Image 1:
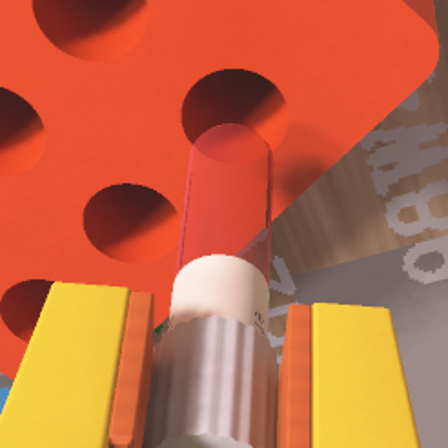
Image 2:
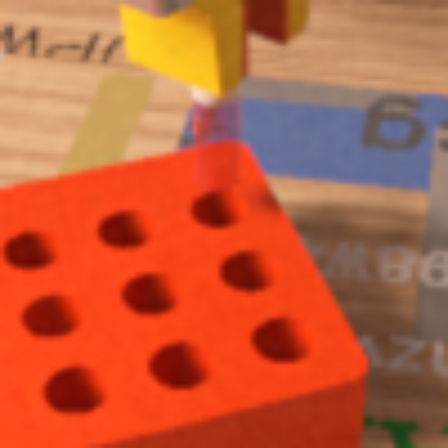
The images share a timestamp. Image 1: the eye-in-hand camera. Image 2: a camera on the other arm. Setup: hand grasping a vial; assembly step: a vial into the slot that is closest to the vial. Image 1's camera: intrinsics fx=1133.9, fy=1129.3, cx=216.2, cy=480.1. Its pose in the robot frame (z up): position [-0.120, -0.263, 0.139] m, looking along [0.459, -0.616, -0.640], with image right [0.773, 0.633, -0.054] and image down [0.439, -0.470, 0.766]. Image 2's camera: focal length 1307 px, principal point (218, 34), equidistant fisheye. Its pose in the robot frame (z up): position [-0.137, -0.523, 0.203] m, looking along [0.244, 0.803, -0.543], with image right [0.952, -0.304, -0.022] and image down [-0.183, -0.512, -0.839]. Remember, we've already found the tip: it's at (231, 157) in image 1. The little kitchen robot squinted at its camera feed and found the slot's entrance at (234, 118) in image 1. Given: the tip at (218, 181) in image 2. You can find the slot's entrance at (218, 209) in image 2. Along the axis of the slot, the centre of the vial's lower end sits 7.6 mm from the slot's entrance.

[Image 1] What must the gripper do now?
It's lined up and straight, so push it straight in.
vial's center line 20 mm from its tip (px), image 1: (222, 274)
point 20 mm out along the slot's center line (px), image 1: (226, 226)
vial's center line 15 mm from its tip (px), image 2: (216, 123)
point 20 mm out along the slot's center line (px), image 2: (216, 133)
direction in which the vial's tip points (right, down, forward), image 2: [0.02, 0.84, 0.54]
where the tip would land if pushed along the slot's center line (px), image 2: (218, 209)
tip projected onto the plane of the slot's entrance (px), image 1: (234, 118)
